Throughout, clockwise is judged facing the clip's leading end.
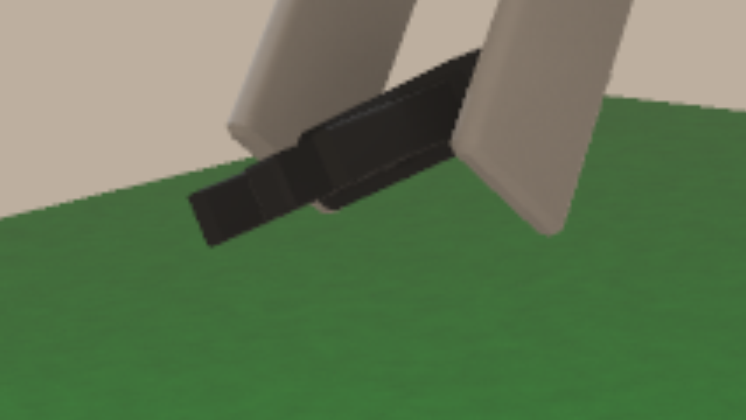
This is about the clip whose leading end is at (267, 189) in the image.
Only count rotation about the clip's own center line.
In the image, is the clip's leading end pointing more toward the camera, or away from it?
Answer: Toward
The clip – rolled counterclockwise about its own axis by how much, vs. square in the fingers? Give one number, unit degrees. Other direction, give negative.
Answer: 24
